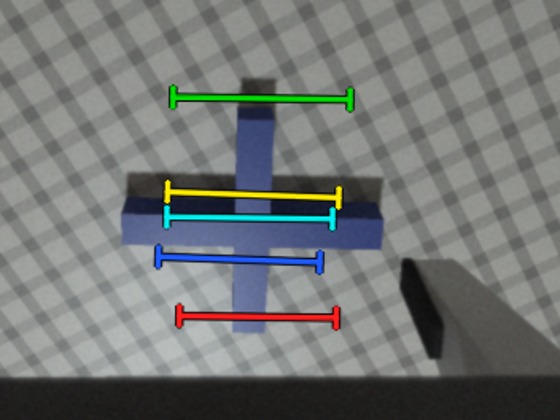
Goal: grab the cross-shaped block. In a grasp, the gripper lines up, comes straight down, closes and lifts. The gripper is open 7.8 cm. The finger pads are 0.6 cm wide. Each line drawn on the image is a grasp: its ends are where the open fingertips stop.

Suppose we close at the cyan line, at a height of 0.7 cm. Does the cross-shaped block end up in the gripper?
No
